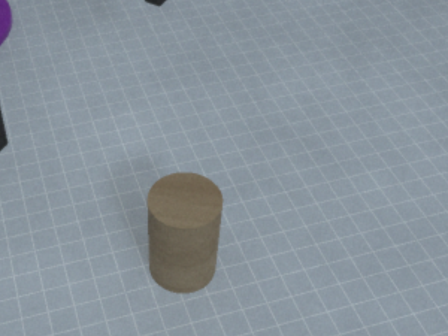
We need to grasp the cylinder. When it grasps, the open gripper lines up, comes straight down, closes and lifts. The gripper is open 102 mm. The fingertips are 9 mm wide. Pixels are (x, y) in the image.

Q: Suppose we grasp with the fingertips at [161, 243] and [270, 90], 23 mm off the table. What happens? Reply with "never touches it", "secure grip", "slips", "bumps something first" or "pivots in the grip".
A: bumps something first
